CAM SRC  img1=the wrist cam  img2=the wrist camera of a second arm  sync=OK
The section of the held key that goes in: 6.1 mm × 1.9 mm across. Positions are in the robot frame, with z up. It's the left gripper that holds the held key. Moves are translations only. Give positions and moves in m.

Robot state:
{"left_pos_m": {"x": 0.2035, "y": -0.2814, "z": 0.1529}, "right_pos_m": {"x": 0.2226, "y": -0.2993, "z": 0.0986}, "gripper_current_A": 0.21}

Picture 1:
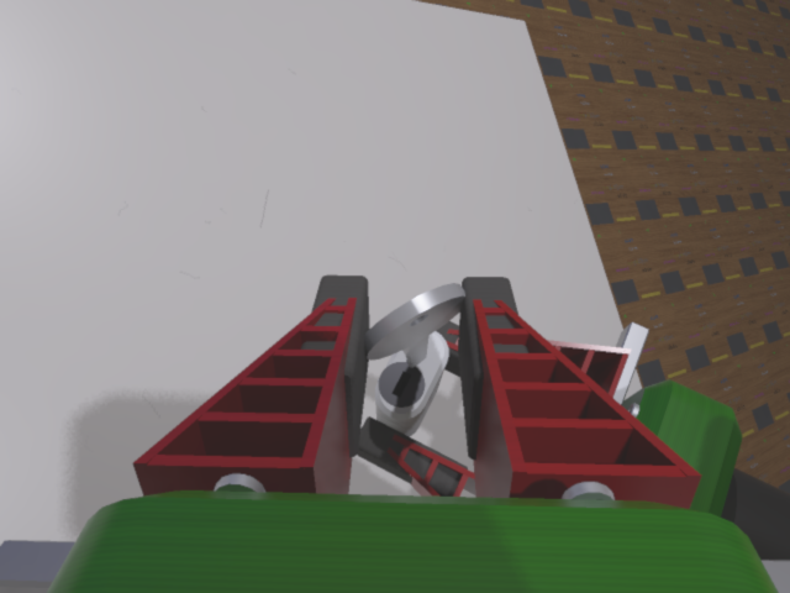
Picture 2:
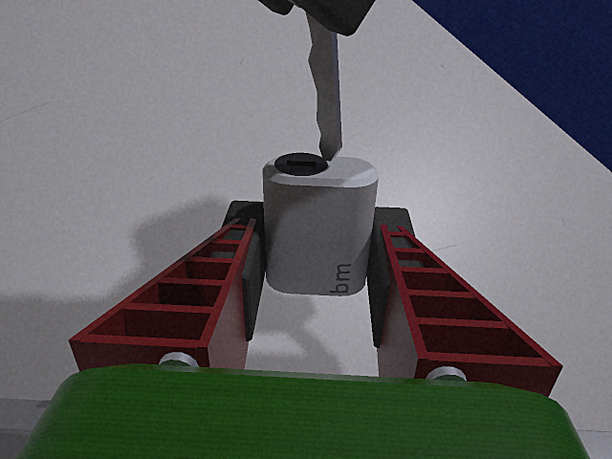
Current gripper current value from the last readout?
0.21 A
